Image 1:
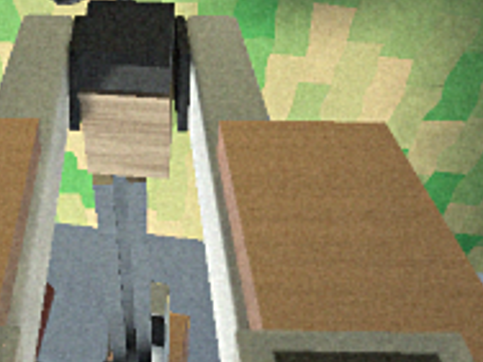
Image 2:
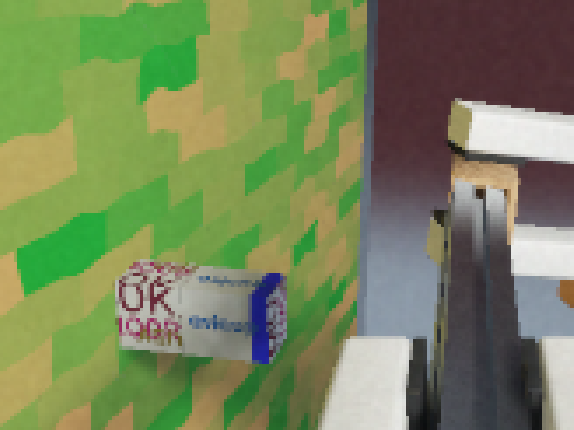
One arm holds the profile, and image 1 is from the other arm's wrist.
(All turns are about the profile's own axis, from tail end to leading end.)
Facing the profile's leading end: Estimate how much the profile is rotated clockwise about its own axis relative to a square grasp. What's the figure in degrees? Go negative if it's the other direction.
-15
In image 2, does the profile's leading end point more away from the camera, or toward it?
Away
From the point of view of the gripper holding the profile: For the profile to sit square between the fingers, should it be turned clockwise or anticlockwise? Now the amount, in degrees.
15° anticlockwise
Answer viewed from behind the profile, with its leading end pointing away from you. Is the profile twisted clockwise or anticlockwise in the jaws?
Clockwise
